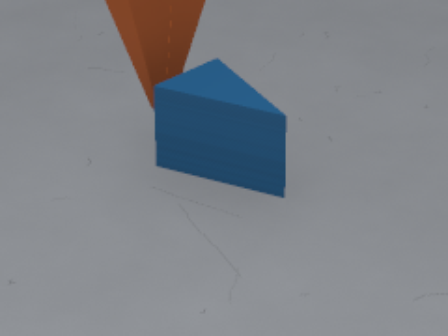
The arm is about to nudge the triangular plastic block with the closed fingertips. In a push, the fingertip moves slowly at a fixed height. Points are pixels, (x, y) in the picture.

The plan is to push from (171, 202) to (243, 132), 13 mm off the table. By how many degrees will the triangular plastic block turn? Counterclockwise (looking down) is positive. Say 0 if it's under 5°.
59
